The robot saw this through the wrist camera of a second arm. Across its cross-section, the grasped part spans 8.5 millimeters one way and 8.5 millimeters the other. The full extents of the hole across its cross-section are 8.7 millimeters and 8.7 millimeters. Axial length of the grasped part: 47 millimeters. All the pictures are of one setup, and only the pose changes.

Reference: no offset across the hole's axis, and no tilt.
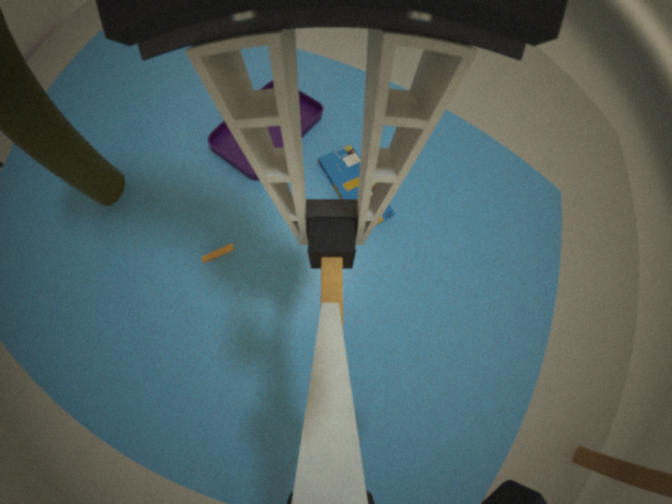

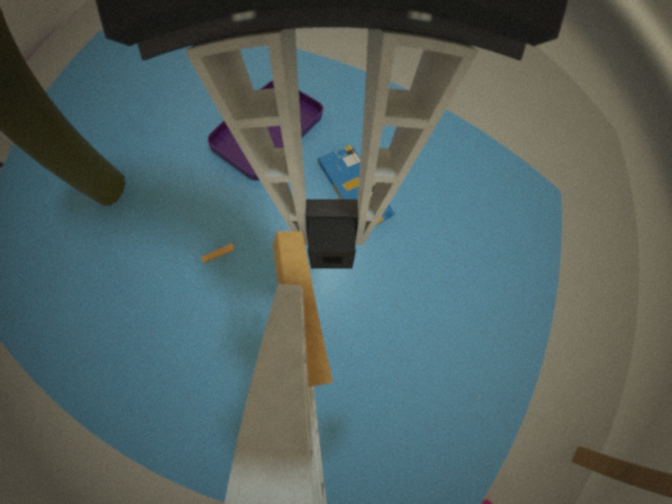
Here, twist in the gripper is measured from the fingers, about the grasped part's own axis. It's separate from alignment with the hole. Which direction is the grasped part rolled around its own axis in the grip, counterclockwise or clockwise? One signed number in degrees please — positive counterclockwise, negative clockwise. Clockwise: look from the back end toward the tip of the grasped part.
-22

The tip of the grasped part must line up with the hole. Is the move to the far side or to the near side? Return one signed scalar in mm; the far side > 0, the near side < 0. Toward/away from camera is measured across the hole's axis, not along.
24.0

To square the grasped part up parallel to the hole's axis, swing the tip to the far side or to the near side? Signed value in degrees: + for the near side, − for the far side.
5

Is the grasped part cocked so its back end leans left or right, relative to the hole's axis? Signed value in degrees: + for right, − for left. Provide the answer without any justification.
12

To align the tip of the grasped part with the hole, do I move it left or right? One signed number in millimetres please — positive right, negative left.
16.6

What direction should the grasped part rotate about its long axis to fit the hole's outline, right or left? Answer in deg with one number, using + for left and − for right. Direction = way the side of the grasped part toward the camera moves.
22

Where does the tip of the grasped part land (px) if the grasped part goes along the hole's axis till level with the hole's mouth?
x=287, y=232

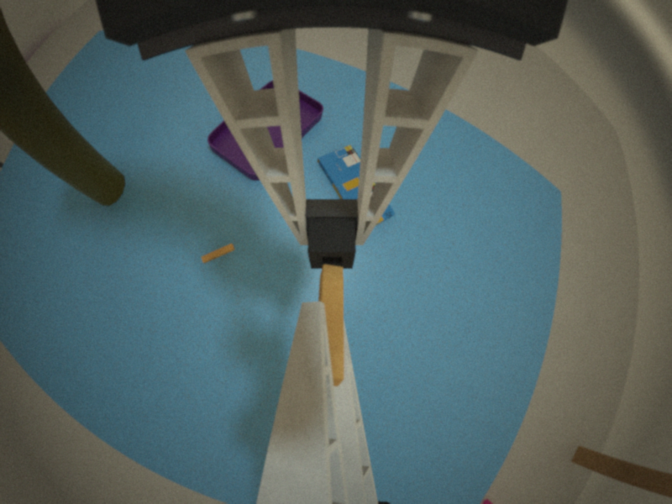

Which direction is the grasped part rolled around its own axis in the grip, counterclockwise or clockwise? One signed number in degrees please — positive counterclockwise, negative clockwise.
-31

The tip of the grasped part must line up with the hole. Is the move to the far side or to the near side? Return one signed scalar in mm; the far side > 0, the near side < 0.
-2.4

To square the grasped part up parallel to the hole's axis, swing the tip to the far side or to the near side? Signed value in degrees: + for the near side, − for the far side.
22

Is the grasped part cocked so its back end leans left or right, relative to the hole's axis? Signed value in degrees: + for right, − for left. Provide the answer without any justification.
-1

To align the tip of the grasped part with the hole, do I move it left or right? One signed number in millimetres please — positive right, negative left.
0.2

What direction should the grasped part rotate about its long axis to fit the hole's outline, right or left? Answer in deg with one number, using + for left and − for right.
11

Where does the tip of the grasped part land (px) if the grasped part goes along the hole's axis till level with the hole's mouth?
x=331, y=263

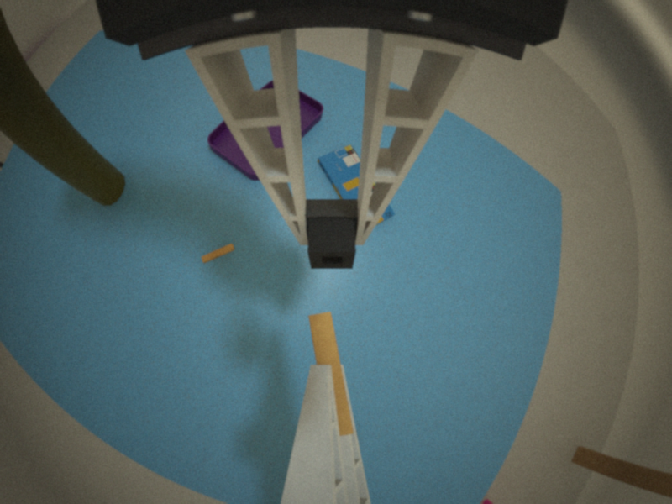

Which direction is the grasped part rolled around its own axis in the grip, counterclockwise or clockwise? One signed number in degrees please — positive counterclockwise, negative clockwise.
-18

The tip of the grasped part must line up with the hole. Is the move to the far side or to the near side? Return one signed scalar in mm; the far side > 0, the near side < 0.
0.3

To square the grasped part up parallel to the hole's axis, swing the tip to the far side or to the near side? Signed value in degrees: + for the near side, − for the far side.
0

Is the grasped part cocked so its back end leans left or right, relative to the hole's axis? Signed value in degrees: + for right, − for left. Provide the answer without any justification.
10

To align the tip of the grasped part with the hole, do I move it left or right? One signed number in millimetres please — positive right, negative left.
4.4

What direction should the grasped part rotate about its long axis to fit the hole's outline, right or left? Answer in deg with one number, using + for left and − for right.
-2

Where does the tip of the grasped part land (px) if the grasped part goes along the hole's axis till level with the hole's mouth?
x=321, y=260

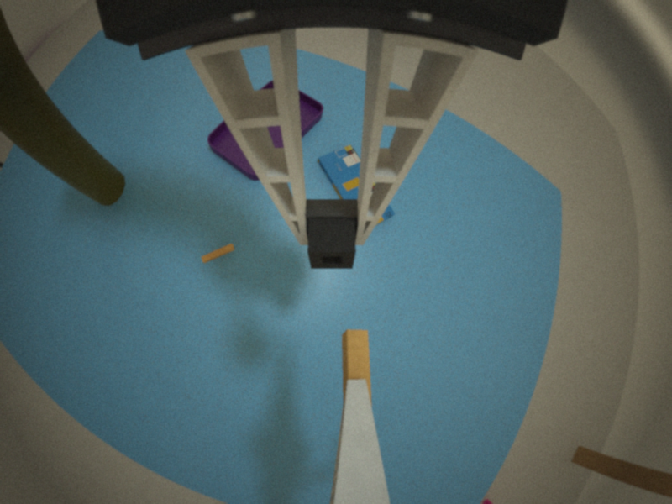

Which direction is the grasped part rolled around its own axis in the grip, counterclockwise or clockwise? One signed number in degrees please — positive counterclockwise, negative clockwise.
-11

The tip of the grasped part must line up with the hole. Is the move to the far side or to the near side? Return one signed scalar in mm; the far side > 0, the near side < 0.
-2.1

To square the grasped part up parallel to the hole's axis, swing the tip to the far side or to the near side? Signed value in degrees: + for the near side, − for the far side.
10

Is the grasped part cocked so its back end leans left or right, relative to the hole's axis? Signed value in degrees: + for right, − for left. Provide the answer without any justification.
1

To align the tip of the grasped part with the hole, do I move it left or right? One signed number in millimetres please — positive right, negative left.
-8.7

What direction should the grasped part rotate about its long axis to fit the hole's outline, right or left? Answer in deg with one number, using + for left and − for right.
11

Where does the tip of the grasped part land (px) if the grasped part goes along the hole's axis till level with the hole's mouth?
x=352, y=262

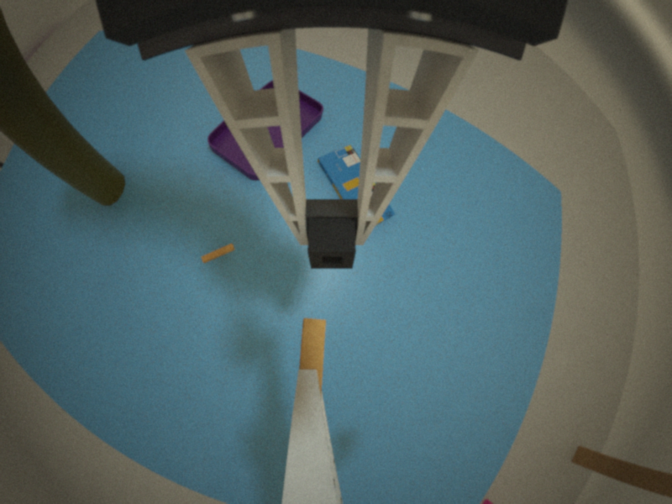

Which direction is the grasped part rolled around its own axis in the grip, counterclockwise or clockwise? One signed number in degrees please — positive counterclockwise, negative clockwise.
-9

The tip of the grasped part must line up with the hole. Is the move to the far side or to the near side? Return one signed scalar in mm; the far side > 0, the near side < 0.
-1.3

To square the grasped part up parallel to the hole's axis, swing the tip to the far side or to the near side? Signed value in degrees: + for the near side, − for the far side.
-1

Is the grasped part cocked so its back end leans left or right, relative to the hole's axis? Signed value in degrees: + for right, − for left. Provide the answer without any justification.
-3

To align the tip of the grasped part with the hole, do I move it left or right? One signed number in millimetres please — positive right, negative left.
6.8

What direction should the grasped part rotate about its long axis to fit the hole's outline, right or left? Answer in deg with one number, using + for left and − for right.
9

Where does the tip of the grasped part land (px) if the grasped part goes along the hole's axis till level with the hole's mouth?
x=315, y=262

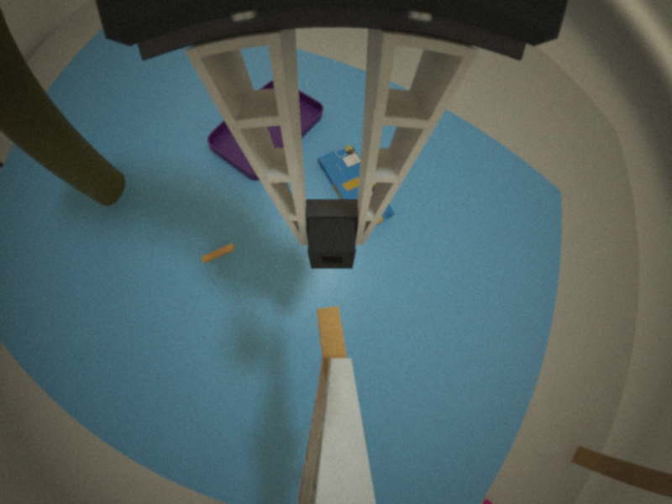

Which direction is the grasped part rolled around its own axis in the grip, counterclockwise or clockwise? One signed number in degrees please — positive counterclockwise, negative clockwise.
10

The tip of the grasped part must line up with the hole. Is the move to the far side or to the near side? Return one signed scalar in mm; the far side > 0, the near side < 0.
-1.2

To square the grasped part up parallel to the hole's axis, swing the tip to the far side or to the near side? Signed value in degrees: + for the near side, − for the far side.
16

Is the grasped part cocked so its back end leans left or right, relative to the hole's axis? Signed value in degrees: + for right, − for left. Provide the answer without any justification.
7

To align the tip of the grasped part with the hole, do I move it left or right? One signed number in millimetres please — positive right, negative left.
1.4

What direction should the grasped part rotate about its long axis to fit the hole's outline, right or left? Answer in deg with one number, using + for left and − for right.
-1

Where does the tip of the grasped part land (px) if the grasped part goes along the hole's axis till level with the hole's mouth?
x=328, y=262

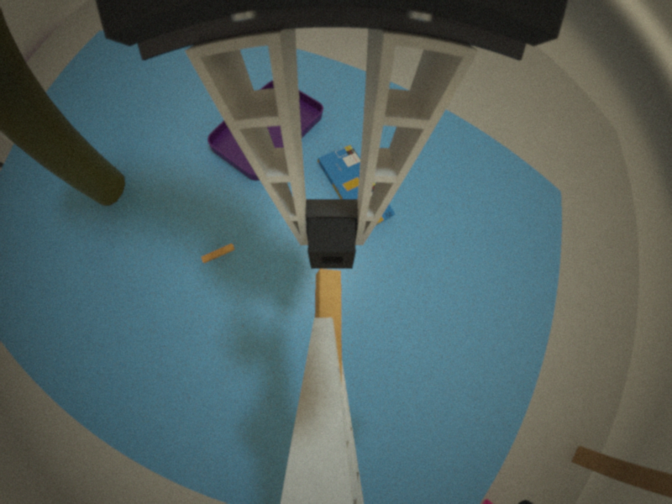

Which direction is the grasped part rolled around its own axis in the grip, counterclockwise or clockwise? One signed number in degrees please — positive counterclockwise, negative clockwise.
-22

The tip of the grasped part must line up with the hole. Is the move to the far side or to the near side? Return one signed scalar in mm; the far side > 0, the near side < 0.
4.3

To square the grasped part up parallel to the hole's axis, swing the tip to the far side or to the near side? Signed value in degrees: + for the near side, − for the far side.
-2

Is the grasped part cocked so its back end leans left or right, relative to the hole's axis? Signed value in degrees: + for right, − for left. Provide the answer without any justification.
0

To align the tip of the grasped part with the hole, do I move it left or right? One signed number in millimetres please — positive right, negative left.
1.5

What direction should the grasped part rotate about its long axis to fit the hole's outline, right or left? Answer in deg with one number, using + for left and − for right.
15

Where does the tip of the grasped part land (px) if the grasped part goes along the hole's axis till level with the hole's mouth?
x=328, y=257
